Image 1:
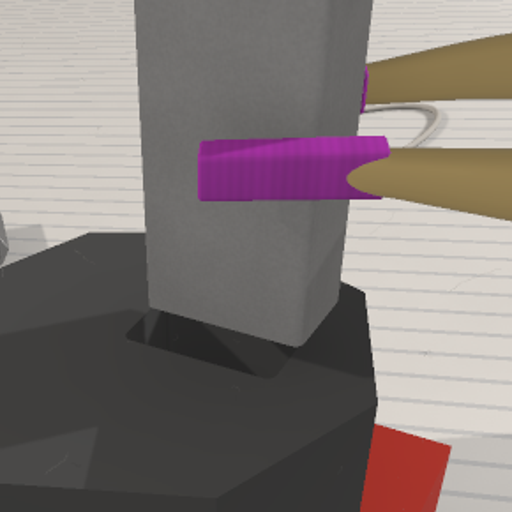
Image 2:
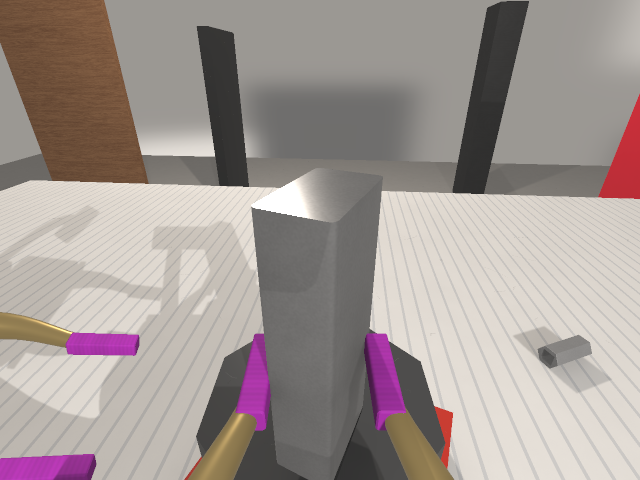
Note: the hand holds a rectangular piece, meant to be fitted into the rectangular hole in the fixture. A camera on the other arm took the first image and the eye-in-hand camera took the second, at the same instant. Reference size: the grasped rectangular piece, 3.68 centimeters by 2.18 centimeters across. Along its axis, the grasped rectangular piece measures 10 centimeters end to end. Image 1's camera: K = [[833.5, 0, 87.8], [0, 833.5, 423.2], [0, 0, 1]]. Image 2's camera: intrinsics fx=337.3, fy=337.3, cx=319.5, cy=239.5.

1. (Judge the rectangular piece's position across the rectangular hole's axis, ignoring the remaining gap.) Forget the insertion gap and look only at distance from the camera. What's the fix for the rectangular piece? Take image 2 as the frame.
Move it away from the camera.

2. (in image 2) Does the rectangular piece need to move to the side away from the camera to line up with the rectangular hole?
Yes

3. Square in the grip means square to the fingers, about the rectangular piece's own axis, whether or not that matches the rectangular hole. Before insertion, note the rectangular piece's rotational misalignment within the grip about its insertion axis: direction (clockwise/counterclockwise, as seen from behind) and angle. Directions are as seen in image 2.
Clockwise, 25°

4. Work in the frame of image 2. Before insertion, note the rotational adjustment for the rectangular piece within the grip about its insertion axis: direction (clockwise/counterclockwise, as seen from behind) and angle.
Counterclockwise, 25°

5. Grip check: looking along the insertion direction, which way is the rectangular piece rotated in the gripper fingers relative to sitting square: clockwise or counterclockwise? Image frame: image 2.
Clockwise

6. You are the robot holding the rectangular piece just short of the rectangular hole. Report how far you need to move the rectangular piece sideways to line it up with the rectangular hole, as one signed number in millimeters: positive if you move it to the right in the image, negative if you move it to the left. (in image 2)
+0.9 mm

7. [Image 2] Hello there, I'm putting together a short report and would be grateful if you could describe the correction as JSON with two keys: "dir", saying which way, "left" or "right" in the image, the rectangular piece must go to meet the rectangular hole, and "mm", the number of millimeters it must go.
{"dir": "right", "mm": 0.9}
